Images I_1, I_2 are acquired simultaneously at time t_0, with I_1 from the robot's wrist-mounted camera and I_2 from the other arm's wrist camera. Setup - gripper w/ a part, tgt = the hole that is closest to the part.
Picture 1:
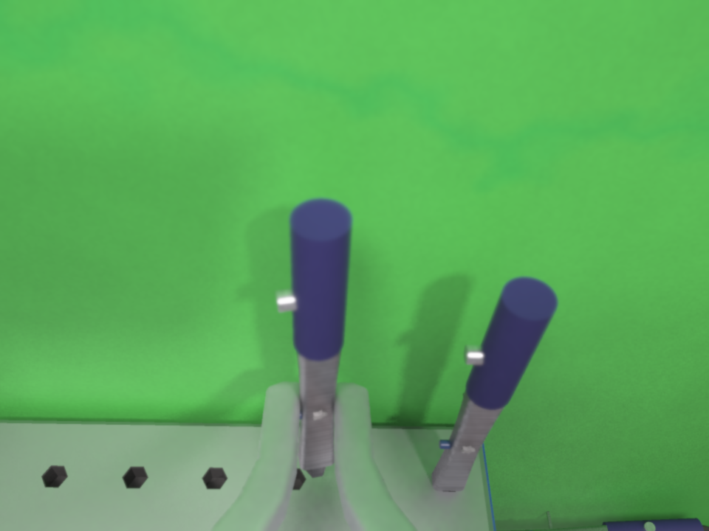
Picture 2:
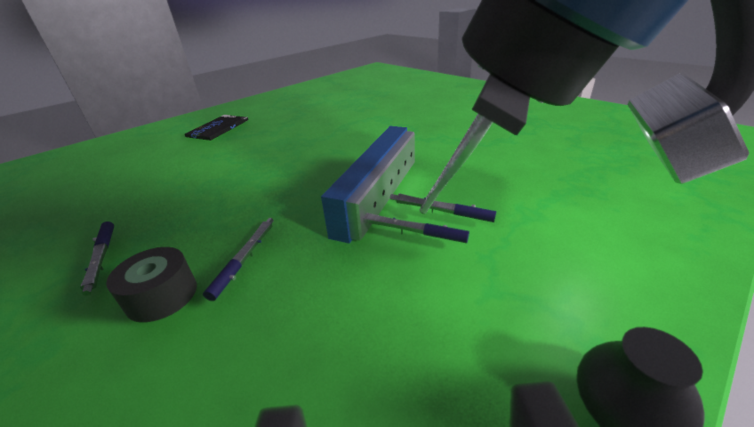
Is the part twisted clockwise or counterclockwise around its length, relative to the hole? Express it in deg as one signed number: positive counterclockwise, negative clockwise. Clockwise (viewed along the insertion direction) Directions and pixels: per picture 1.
+12
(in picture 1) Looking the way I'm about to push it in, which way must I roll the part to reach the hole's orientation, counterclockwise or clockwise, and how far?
Clockwise, 12°.
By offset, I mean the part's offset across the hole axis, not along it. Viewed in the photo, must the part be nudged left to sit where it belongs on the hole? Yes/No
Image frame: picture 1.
Yes
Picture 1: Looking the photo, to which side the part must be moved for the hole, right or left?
Left
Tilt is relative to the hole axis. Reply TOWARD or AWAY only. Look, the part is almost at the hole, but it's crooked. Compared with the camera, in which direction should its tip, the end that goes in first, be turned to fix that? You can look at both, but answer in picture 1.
AWAY
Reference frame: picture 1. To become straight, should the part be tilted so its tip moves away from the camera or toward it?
It should be tilted so its tip moves away from the camera.
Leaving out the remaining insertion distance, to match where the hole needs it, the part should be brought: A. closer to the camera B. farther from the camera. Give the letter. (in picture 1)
B
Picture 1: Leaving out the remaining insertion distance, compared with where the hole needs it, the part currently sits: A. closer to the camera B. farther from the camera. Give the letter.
A
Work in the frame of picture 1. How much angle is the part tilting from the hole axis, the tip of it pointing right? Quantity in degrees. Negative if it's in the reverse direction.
+1
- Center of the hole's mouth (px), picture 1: [293, 479]
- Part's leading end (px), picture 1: [315, 469]
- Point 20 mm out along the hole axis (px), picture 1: [292, 433]
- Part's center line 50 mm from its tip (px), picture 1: [319, 299]
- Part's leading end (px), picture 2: [390, 196]
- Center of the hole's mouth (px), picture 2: [383, 192]
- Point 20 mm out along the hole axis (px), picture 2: [413, 197]
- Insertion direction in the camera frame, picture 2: [-0.93, -0.17, 0.33]
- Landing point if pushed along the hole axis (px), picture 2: [381, 195]
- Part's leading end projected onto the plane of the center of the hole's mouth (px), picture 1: [315, 482]
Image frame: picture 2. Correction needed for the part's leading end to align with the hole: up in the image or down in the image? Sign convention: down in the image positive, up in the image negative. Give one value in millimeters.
-1.8
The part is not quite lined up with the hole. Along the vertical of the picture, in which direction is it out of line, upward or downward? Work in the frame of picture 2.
Downward
